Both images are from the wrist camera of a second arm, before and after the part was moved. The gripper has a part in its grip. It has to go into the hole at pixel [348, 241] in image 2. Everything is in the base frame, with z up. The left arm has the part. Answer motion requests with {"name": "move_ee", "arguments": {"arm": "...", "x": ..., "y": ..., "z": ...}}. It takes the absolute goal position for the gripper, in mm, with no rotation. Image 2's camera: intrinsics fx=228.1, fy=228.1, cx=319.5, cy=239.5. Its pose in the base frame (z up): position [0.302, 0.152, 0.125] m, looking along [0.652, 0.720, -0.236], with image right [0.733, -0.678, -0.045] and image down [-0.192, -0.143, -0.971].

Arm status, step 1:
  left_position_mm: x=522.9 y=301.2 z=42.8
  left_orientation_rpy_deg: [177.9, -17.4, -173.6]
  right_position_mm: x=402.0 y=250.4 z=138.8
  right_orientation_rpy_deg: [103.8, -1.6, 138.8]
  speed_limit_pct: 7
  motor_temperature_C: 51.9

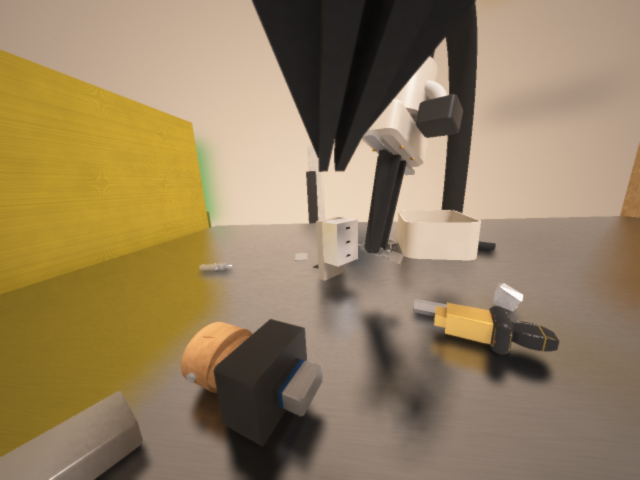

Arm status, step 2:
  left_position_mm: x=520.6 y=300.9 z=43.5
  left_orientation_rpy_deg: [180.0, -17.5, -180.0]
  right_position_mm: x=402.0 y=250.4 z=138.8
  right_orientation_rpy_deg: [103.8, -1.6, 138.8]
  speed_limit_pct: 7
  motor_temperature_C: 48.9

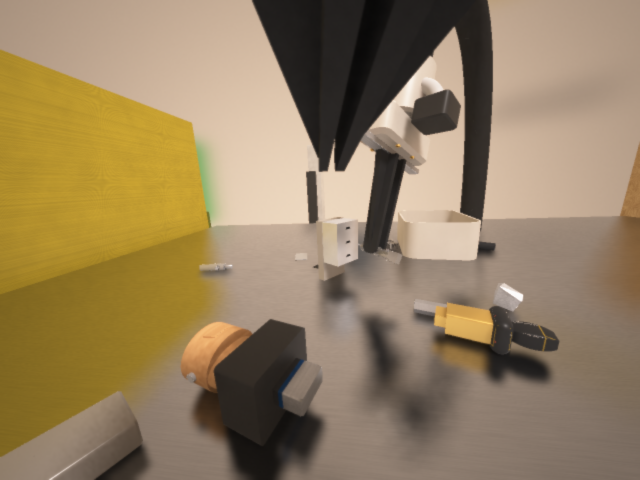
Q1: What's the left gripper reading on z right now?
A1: 43.5 mm

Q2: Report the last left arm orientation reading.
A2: [180.0, -17.5, -180.0]
